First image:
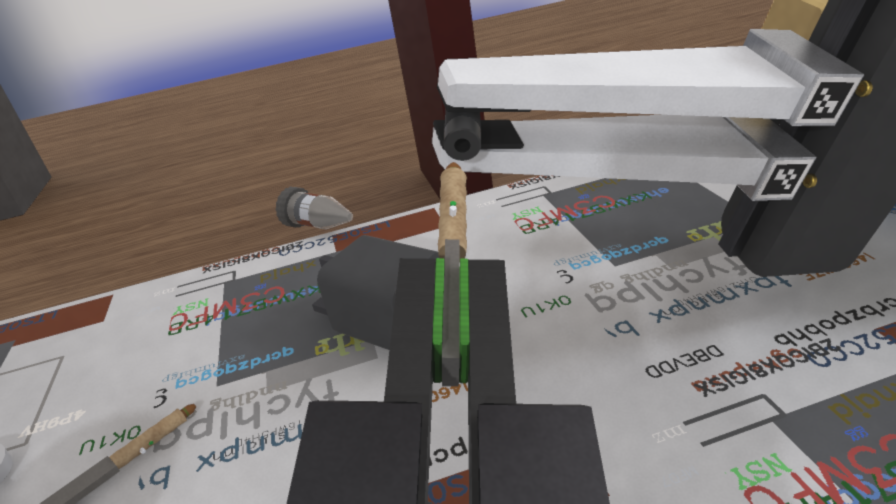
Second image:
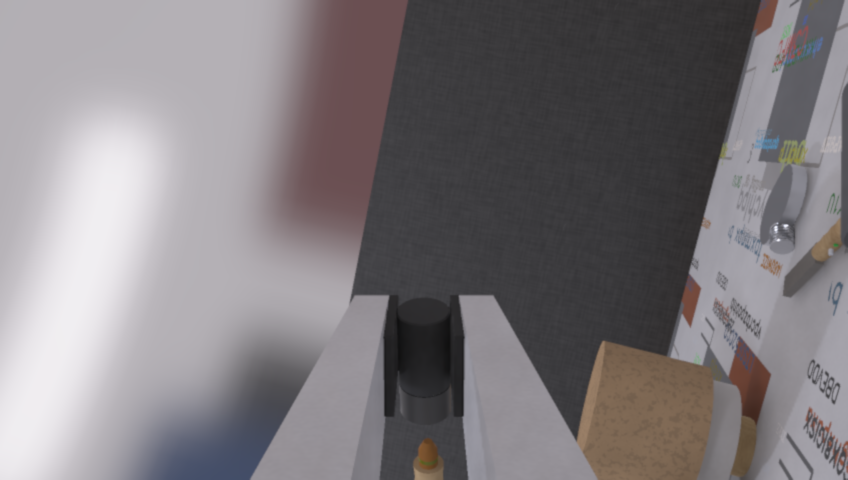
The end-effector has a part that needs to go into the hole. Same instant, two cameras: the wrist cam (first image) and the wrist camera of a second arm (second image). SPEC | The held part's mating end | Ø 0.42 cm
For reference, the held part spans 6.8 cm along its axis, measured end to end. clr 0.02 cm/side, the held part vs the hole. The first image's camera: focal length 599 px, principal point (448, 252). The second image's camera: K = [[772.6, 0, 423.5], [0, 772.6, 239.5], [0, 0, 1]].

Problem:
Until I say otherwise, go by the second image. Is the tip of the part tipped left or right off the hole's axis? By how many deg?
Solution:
0.3° left
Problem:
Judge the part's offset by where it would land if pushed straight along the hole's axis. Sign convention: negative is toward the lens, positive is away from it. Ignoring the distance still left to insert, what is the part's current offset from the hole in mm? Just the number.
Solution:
2
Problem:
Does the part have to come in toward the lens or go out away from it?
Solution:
in
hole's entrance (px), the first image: (462, 145)
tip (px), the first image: (453, 165)
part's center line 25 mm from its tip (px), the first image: (452, 224)
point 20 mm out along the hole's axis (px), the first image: (461, 186)
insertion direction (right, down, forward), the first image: [0.03, -0.66, 0.75]
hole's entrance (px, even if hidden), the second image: (425, 409)
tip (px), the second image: (427, 441)
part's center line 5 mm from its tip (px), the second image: (428, 459)
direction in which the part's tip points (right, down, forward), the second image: [-0.03, -0.91, -0.42]
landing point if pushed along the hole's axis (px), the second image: (426, 403)
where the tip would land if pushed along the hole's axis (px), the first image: (454, 145)
